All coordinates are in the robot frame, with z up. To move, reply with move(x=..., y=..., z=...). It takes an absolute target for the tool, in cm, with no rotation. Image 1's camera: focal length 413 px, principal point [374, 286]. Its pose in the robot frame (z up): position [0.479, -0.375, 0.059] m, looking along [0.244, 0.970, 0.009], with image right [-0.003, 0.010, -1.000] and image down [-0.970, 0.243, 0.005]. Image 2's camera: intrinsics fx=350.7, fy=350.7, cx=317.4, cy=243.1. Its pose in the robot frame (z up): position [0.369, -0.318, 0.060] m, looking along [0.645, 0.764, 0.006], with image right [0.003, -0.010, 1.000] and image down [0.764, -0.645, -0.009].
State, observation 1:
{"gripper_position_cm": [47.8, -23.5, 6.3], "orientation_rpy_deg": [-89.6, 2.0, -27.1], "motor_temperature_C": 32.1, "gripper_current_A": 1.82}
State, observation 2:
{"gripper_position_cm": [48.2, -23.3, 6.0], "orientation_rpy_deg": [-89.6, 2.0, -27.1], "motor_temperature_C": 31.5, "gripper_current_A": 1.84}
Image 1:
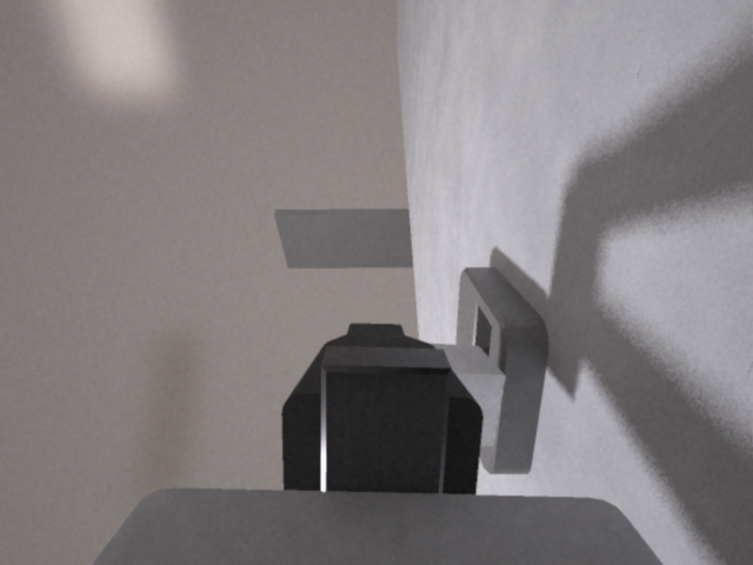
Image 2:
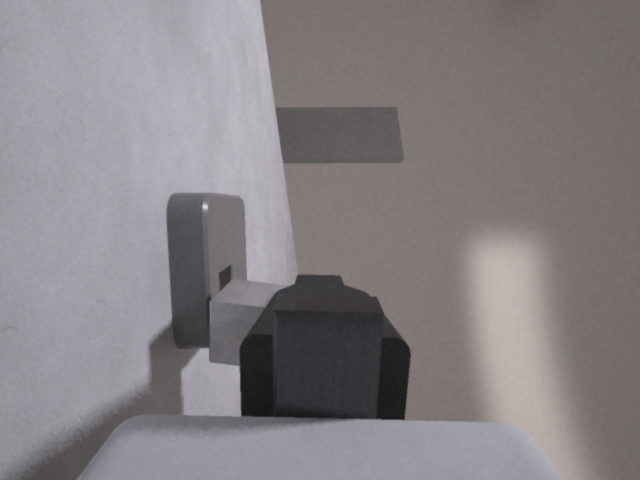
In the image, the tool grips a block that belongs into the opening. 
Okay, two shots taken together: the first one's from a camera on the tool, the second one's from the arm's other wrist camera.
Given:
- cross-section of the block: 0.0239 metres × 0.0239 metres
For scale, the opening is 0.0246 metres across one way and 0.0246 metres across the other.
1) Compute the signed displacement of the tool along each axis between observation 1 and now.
[0.4, 0.2, -0.3]

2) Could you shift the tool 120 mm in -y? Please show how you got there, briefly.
Now at [48.2, -23.3, 6.0]
Move by [0.0, -12.0, 0.0]
x: 48.2 + 0.0 = 48.2
y: -23.3 - 12.0 = -35.3
z: 6.0 + 0.0 = 6.0
Answer: move(x=48.2, y=-35.3, z=6.0)

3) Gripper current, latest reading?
1.84 A
